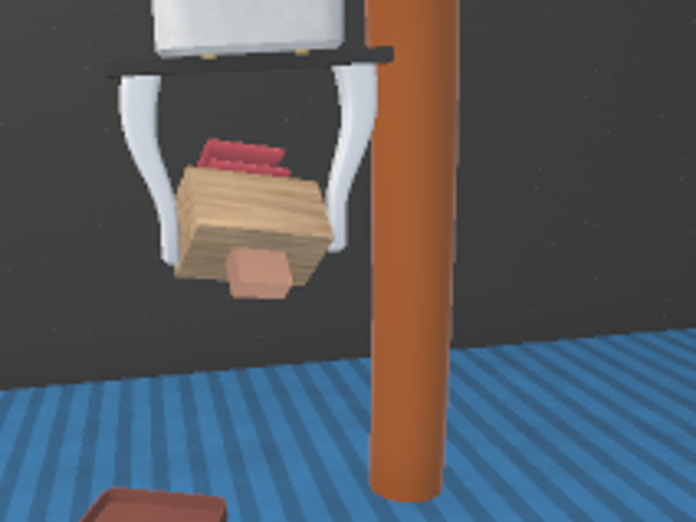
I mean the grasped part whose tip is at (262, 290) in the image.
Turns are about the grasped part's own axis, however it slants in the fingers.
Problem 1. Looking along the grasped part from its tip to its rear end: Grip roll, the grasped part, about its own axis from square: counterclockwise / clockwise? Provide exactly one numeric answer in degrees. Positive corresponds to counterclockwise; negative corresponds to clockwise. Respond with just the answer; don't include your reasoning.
-14
